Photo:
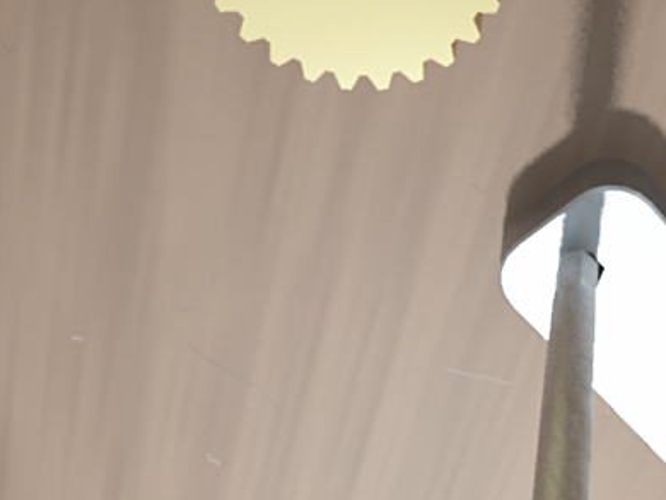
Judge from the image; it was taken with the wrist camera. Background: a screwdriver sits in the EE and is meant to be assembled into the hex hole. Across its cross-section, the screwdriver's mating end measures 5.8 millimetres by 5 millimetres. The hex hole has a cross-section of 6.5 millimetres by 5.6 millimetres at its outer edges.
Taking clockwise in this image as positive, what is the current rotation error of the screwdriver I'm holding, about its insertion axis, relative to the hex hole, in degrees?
-5.1°
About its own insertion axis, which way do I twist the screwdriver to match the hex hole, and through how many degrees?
Clockwise, through 5.1 degrees.
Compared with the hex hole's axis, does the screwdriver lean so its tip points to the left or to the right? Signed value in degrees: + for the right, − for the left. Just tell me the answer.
2.0
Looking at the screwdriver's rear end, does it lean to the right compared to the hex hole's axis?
No
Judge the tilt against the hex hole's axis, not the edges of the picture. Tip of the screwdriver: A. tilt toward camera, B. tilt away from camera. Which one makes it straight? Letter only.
A
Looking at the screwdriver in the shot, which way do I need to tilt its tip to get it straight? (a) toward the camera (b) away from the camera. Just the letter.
a
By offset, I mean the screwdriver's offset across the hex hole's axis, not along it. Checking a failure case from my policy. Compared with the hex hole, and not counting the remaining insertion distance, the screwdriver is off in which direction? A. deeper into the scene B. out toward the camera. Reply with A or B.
B
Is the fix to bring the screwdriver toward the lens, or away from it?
Away from the lens, 0.8 mm.
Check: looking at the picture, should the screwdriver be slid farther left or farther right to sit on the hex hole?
Farther right
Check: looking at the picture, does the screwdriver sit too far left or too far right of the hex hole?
Too far left
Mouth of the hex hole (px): [582, 271]
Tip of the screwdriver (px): [576, 267]
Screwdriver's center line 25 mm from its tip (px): [569, 366]
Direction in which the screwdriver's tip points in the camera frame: [0.05, -0.61, 0.79]
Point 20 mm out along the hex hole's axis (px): [583, 355]
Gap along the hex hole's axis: 0.3 mm
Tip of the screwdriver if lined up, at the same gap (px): [582, 272]
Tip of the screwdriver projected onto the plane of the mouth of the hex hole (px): [576, 266]
